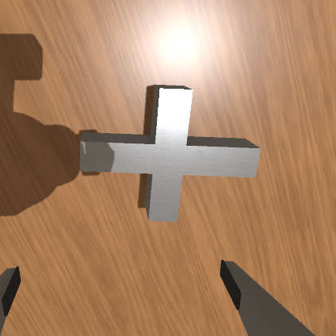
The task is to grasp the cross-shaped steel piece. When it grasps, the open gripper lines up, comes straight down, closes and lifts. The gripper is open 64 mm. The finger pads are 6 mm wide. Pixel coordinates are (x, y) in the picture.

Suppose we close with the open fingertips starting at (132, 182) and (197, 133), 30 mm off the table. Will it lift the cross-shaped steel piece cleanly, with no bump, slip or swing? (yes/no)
yes
